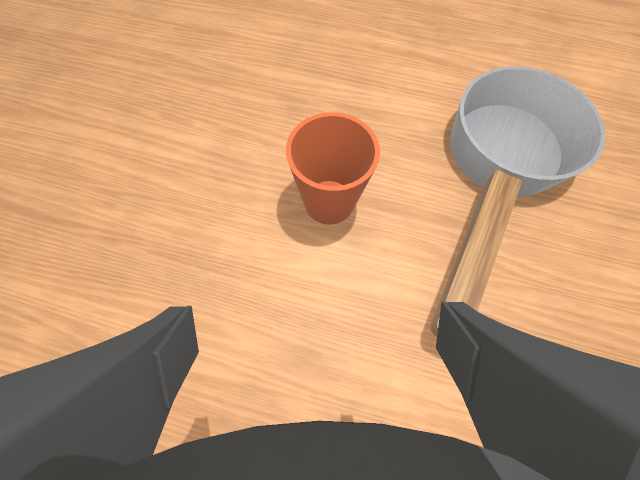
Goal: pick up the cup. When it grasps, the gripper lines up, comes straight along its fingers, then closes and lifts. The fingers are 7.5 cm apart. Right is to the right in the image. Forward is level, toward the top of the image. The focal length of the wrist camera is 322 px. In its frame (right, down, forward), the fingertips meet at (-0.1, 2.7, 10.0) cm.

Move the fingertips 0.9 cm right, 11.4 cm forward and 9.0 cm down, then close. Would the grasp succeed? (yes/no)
yes

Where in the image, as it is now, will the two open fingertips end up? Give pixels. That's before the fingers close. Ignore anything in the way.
(277, 173) and (384, 172)
